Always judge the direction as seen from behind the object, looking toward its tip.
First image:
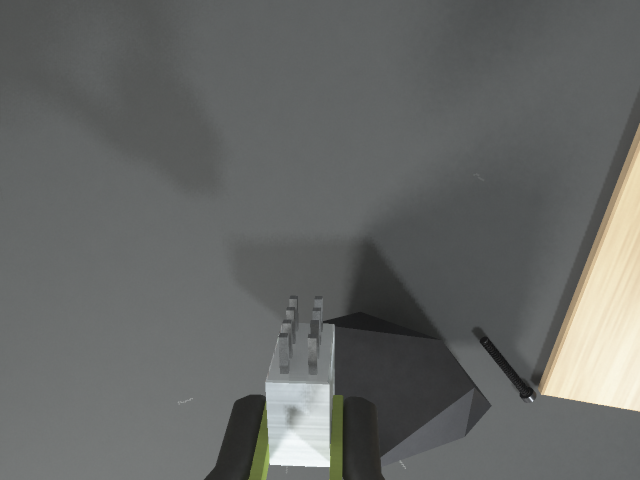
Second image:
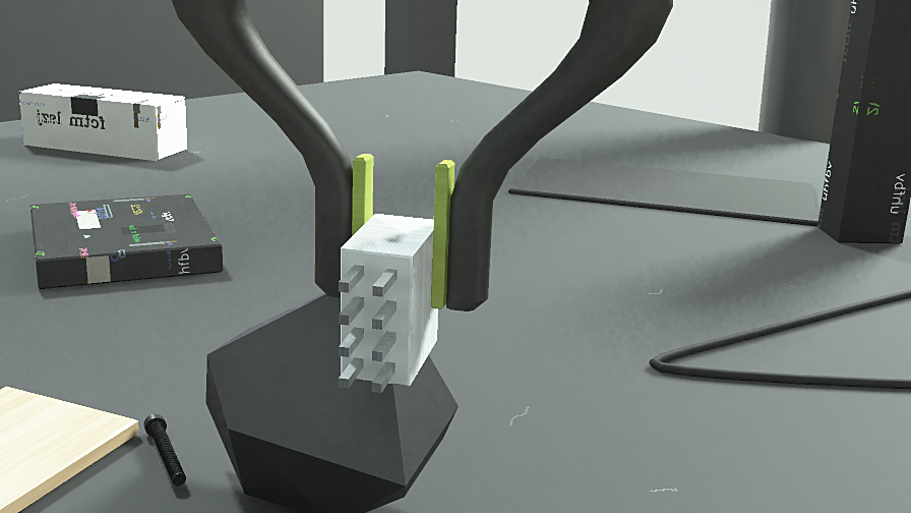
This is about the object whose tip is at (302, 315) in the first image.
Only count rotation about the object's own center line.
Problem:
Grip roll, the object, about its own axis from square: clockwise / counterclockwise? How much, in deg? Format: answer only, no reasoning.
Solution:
1° counterclockwise
